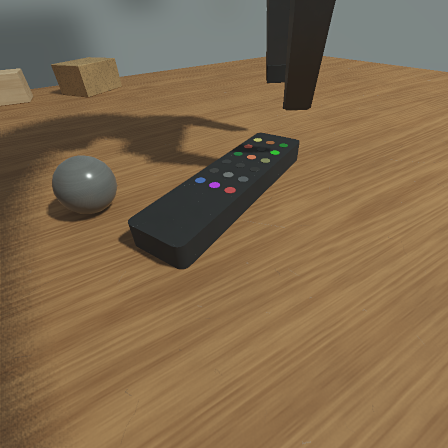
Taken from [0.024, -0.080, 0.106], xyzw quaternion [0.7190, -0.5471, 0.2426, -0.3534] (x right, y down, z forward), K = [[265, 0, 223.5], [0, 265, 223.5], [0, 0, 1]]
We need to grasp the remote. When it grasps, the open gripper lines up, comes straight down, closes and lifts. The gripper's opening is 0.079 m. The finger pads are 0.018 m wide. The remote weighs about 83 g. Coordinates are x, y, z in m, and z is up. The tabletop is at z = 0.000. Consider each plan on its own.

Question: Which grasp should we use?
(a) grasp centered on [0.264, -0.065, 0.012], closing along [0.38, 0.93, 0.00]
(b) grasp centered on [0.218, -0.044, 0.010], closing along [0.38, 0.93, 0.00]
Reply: (b)

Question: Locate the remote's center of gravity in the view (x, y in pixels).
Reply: [231, 182]
